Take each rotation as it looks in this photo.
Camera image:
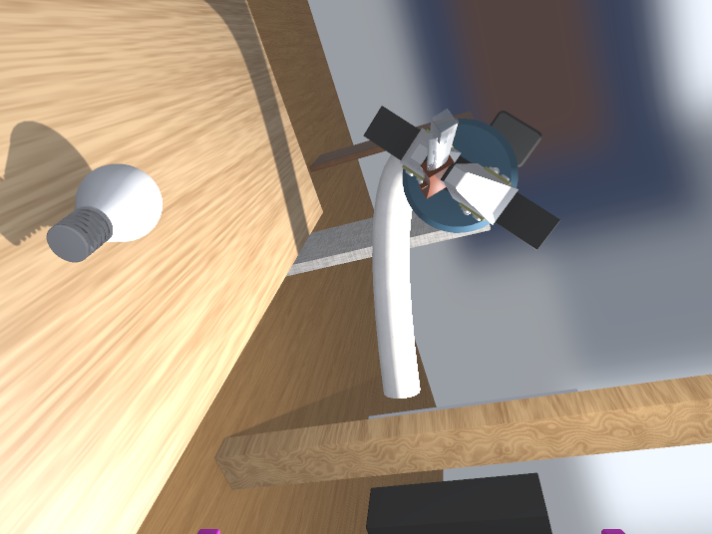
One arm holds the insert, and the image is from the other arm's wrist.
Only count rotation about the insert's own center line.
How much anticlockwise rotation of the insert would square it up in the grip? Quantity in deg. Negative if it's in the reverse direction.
23

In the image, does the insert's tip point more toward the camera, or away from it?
toward
